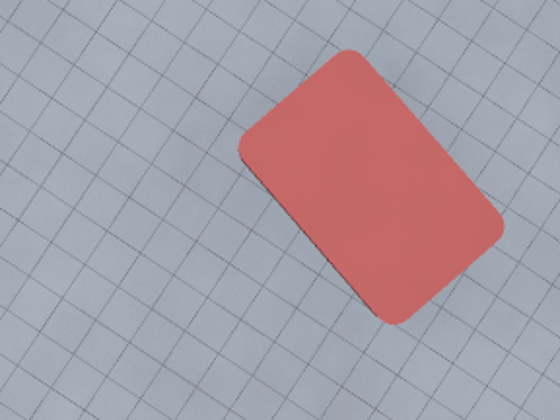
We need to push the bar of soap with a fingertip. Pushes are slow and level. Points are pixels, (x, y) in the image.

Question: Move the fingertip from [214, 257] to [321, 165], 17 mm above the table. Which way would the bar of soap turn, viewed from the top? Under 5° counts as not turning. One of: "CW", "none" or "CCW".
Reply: CW
